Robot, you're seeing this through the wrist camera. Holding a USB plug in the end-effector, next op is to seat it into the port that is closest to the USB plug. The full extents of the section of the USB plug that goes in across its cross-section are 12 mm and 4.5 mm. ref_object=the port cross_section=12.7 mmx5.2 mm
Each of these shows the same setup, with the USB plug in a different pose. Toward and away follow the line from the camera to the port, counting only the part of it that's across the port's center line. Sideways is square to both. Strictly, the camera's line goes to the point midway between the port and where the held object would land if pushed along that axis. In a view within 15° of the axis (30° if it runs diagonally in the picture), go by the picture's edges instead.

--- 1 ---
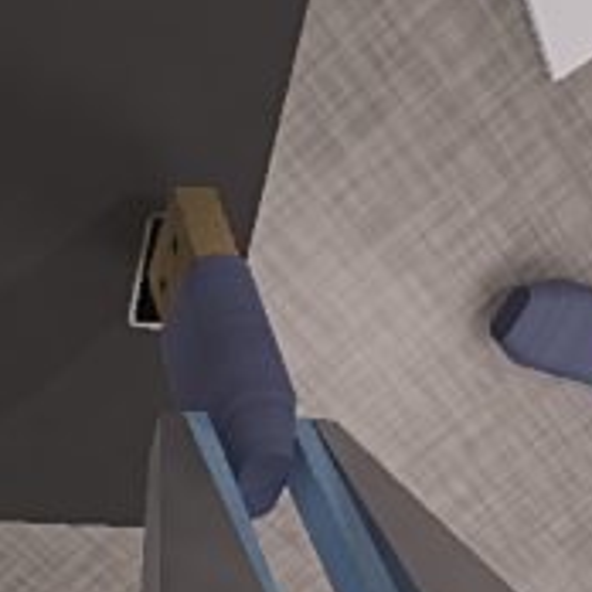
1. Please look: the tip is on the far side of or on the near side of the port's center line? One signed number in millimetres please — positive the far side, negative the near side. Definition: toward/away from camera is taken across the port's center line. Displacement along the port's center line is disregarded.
-5
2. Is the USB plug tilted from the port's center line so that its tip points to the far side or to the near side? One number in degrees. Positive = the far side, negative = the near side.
-14
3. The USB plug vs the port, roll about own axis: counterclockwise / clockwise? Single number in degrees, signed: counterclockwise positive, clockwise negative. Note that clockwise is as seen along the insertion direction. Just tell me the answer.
+1

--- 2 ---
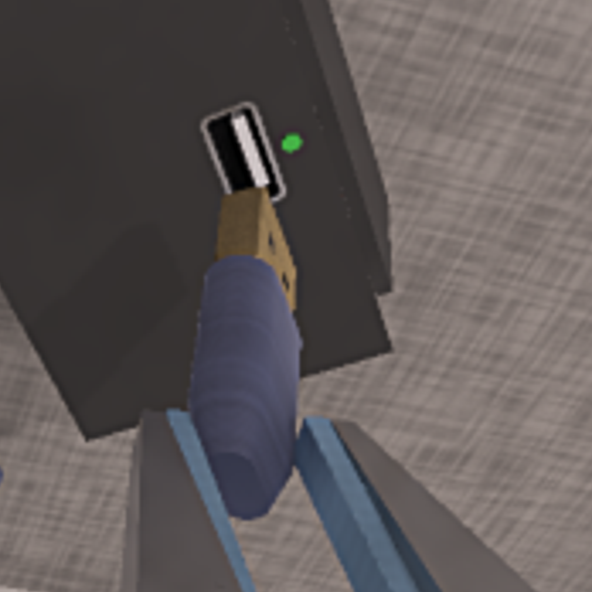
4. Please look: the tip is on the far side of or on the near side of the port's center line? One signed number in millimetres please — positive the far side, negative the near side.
0
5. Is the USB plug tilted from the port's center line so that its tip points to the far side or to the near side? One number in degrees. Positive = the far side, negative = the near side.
-2
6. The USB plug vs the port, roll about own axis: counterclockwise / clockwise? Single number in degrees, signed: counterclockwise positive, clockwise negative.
-1

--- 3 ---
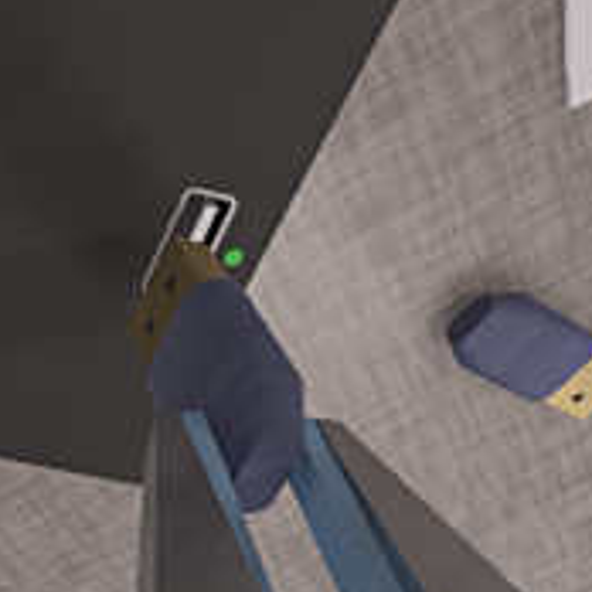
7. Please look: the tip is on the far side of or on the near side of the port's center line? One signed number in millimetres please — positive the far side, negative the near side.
+1
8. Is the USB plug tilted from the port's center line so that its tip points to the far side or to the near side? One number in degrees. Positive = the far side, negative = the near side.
+4
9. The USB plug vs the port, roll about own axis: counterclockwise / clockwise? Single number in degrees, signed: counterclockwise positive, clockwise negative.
-2

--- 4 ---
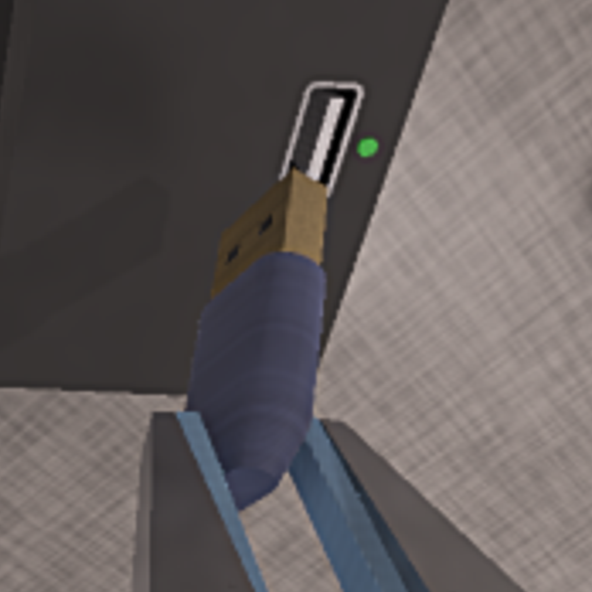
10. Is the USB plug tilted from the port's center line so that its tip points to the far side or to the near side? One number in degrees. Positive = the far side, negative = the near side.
-3
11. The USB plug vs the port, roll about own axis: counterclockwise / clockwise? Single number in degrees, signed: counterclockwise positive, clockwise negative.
-21

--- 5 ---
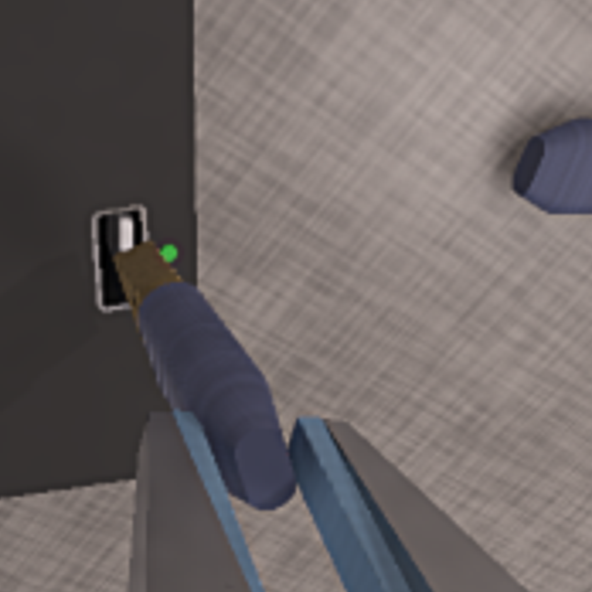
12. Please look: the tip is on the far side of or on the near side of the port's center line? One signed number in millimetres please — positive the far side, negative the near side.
-1
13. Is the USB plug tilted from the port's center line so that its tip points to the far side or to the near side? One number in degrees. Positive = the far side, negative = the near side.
+4
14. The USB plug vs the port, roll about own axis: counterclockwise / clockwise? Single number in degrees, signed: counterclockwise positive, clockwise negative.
+13

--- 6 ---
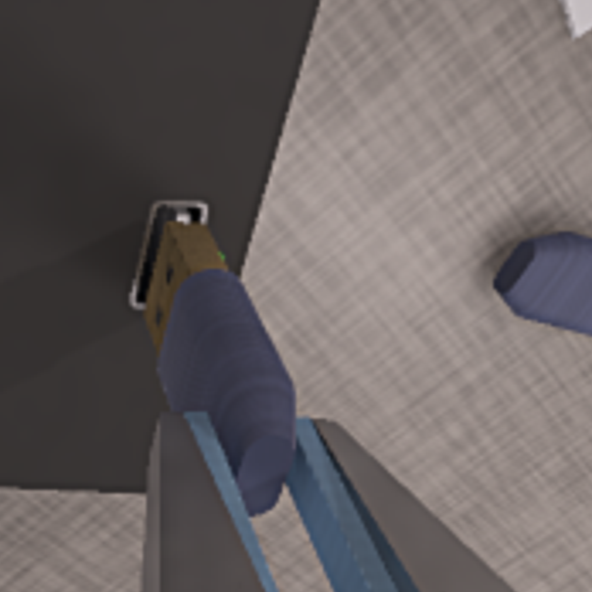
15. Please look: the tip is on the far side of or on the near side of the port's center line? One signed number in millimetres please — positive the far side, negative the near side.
0
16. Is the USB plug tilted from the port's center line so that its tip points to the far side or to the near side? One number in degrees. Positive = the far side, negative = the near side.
0
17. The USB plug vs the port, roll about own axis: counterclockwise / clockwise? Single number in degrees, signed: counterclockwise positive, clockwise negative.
0

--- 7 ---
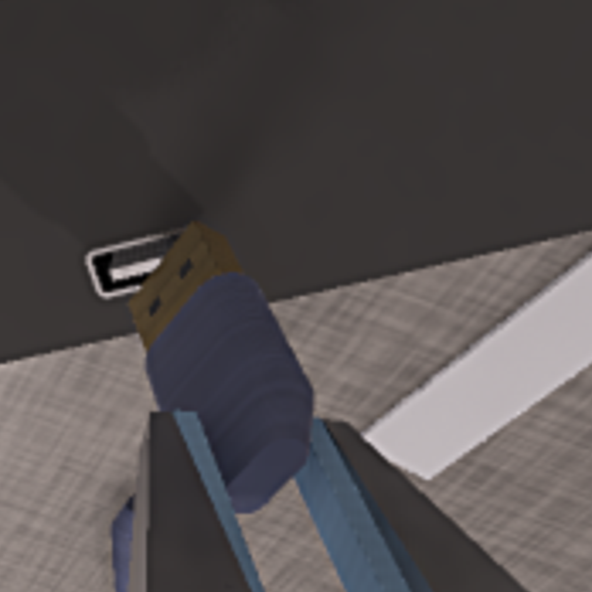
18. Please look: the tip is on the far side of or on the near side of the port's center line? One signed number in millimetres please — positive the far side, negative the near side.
-1
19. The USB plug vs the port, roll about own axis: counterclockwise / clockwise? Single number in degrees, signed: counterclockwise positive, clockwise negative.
+37

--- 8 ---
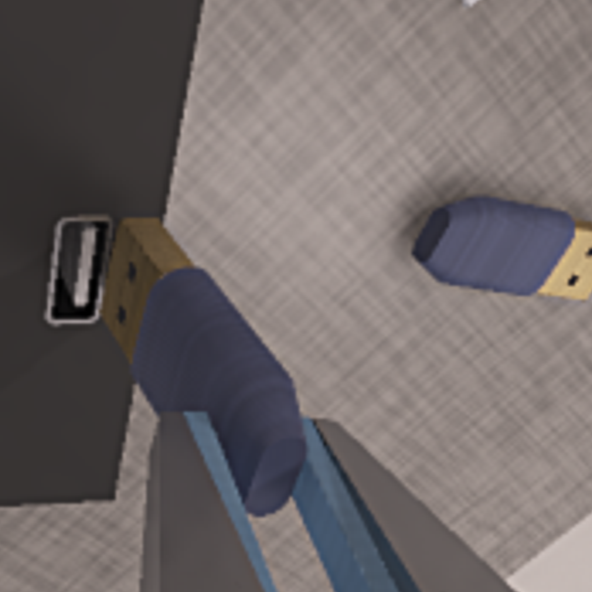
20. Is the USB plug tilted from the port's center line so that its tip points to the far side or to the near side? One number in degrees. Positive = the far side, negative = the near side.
-4
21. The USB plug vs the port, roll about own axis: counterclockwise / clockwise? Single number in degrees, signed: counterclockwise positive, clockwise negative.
-3
